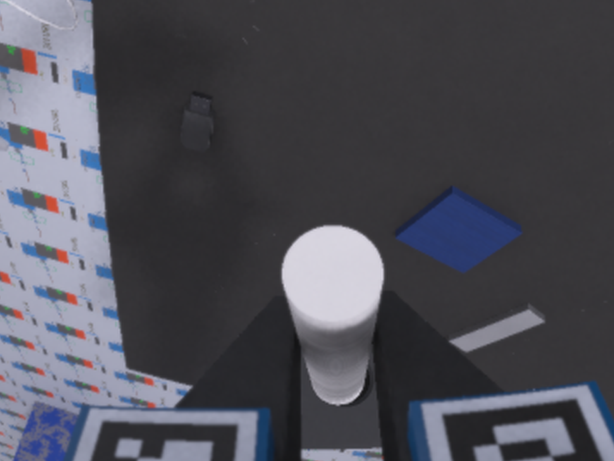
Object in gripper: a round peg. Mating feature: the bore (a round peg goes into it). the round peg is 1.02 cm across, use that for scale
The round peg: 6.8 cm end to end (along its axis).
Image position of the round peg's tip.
[337, 379]
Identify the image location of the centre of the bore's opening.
[346, 379]
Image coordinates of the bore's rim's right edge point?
[369, 379]
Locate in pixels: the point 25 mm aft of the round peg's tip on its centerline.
[336, 354]
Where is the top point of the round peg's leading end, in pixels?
[338, 354]
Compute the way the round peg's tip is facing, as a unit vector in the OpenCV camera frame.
[-0.01, 0.51, 0.86]
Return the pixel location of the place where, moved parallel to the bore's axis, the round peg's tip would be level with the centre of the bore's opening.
[347, 390]
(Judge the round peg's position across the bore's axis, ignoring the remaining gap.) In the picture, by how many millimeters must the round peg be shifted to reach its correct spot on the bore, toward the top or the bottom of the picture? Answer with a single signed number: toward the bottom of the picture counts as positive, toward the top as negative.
-3 mm
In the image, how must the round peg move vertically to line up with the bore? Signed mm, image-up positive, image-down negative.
+3 mm
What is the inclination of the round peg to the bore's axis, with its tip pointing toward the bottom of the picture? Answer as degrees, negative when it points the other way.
4
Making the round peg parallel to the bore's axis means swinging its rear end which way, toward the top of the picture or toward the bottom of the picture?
Down
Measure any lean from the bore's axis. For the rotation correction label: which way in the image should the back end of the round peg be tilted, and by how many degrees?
Left, 4°
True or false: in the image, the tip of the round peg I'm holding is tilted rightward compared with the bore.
False
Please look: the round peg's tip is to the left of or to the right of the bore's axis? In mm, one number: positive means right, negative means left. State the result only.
0
